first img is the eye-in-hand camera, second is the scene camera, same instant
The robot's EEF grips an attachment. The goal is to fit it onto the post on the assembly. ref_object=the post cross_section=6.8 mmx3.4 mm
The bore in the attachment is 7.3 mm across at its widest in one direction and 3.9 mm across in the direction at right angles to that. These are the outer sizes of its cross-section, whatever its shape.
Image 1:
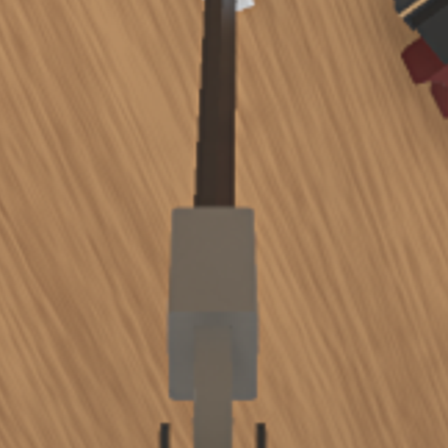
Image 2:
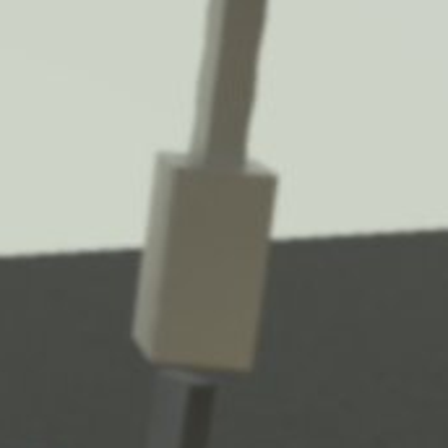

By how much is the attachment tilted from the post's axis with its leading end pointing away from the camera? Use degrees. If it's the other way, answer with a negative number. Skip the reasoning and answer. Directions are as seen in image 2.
1
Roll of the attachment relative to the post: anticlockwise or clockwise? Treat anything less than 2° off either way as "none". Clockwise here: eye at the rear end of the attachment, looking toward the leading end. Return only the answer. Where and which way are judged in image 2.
clockwise
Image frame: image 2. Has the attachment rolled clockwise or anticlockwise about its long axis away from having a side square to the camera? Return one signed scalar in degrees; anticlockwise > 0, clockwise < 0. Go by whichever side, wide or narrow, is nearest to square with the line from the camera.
10
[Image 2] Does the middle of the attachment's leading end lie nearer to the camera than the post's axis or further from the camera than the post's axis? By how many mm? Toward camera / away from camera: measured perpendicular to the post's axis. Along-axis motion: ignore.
0.0 mm
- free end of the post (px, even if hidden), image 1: (213, 237)
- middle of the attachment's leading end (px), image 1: (212, 249)
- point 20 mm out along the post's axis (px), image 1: (210, 339)
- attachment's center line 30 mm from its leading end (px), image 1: (212, 413)
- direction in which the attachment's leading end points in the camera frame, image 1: [0.00, -0.48, 0.88]
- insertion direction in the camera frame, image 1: [0.02, -0.49, 0.87]
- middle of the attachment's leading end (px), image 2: (190, 354)
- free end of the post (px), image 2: (186, 377)
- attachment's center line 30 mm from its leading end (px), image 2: (228, 73)
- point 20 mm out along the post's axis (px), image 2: (214, 193)
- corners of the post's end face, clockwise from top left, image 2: (157, 369), (184, 370), (216, 384), (189, 384)
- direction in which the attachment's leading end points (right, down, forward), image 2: [-0.09, 0.95, 0.29]
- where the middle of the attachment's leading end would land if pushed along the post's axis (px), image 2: (187, 377)
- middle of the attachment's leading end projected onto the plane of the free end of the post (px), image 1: (213, 236)
